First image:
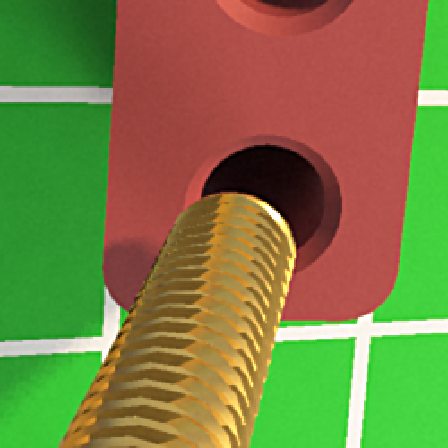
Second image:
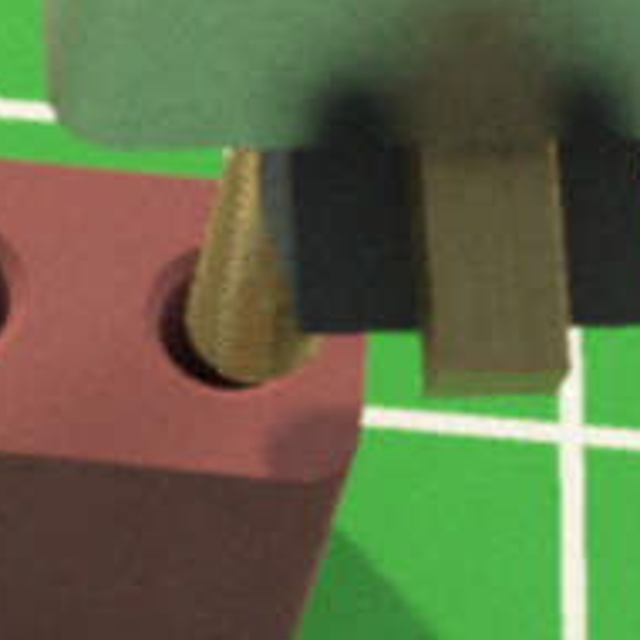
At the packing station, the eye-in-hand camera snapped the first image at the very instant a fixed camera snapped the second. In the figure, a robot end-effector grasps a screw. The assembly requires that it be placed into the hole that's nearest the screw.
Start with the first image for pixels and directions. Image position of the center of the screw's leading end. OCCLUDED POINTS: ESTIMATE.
[232, 249]
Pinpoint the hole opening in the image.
[264, 209]
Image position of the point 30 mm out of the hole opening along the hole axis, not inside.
[275, 322]
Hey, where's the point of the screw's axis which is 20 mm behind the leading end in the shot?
[201, 330]
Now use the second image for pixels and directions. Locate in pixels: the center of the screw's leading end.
[255, 318]
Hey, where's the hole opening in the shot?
[230, 319]
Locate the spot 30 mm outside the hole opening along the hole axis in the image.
[263, 175]
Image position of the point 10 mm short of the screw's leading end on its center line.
[266, 286]
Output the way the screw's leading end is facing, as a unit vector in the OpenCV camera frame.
[0.01, 0.21, 0.98]
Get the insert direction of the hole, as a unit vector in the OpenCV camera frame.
[0.00, 0.38, 0.93]
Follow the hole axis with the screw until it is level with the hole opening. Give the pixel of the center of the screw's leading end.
[247, 352]
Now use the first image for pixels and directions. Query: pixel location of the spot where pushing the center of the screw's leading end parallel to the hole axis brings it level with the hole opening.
[231, 224]
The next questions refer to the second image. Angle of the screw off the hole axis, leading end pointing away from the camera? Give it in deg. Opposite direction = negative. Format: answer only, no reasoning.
10
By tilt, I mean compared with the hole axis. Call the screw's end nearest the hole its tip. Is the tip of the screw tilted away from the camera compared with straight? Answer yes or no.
yes
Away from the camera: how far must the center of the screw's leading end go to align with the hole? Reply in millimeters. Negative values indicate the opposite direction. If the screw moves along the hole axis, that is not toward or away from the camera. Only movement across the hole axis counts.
4
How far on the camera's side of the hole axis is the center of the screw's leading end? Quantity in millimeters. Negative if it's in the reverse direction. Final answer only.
4
